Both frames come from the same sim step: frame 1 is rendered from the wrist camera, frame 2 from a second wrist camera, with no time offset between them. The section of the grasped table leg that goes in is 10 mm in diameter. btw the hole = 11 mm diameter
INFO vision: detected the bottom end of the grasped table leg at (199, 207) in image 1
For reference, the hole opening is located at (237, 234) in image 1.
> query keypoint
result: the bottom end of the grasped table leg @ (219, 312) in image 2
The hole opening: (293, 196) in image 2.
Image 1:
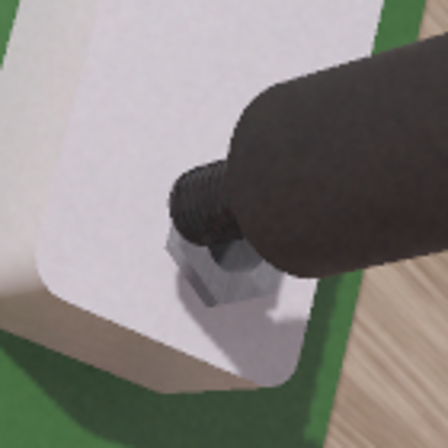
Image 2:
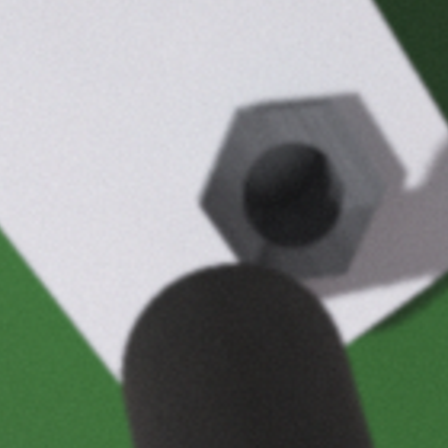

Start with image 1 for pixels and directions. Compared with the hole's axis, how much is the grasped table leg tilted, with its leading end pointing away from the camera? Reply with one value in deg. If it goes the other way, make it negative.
+3
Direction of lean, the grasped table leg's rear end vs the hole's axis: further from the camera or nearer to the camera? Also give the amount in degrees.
Nearer, 3 degrees
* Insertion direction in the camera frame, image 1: [-0.56, -0.02, 0.83]
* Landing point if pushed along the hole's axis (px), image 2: (212, 291)
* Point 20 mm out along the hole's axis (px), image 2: (318, 237)
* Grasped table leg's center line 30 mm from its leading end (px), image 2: (243, 410)
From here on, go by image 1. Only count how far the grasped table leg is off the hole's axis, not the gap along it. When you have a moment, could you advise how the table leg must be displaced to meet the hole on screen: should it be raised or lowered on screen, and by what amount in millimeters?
Lowered, 4.4 mm
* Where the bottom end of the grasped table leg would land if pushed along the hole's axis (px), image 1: (157, 218)
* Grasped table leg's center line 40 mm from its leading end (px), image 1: (428, 148)
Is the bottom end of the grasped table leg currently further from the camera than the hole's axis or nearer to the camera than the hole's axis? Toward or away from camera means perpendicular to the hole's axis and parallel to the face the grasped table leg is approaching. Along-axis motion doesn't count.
Nearer
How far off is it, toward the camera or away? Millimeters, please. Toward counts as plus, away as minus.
+12.6 mm
